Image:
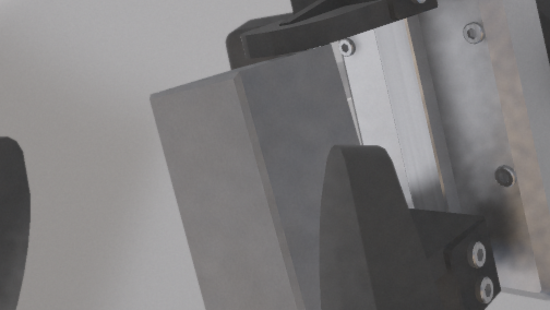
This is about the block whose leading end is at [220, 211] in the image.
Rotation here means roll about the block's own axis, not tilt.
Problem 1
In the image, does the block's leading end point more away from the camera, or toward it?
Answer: toward
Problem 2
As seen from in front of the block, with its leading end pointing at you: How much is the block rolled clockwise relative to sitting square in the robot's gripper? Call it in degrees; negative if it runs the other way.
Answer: -6
